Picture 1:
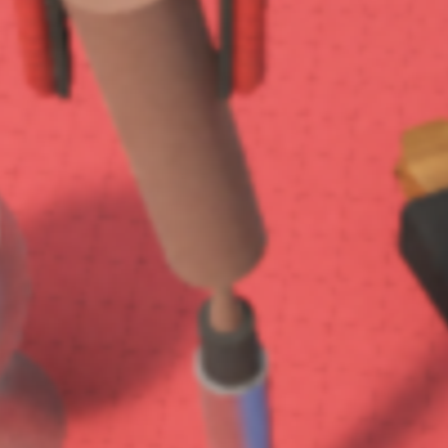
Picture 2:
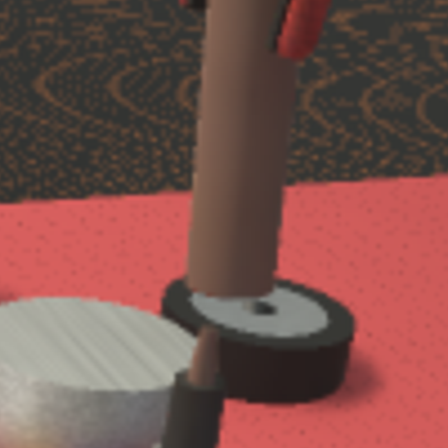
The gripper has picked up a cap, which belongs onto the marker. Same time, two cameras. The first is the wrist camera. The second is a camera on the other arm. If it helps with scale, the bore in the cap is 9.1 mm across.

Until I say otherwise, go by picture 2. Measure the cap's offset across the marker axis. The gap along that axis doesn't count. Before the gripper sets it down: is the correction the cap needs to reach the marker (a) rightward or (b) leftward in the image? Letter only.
b
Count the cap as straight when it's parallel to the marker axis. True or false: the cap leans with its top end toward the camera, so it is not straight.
False
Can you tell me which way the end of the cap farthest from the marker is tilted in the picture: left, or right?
Left
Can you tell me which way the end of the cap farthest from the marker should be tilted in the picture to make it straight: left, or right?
Right
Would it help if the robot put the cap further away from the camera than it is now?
No
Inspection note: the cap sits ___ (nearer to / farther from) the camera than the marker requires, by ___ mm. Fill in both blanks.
Farther from, 2.2 mm
